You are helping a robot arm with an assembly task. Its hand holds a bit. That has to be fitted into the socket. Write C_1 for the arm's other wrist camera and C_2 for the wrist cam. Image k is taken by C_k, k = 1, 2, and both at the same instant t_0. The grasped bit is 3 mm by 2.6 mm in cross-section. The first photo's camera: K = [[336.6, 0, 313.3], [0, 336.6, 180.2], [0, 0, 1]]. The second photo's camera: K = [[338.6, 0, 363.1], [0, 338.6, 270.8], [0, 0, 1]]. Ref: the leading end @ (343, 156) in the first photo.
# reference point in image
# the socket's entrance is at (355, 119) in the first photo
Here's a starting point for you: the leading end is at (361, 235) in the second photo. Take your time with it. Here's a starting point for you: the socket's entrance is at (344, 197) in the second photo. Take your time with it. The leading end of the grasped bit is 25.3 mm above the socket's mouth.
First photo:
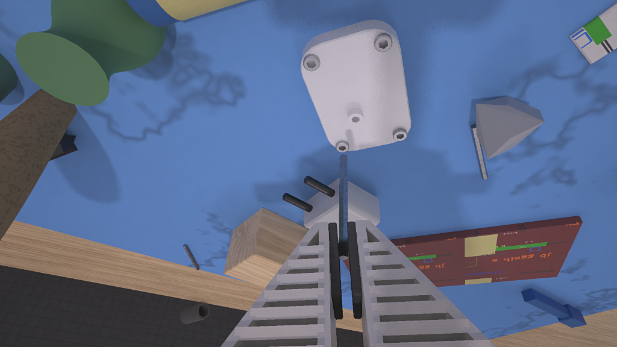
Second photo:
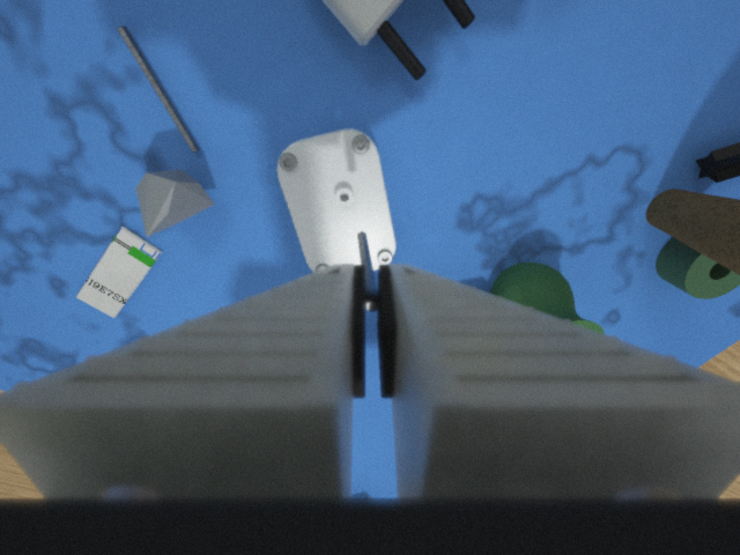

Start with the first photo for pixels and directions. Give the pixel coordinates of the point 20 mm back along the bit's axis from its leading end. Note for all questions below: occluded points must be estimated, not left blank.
(343, 202)
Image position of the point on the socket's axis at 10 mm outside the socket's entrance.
(356, 136)
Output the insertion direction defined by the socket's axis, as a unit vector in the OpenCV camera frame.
[0.04, -0.77, 0.64]
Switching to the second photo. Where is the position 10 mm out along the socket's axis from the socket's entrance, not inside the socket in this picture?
(344, 205)
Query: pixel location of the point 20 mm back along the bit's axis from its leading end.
(366, 264)
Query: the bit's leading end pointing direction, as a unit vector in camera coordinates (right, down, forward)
[-0.06, -0.45, 0.89]
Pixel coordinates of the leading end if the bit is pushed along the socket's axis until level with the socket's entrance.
(358, 210)
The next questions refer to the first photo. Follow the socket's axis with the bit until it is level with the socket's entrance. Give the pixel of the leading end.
(342, 111)
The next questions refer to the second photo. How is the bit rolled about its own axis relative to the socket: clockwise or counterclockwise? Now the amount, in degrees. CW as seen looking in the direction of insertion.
Hard to tell from this view: probably between 21.0° clockwise and 12.0° counterclockwise. A closer look or another angle would help.
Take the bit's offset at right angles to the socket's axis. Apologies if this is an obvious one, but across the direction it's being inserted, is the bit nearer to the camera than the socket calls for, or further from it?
further
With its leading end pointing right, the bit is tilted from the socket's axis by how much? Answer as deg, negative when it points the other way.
-0.8
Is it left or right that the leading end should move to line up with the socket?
Left
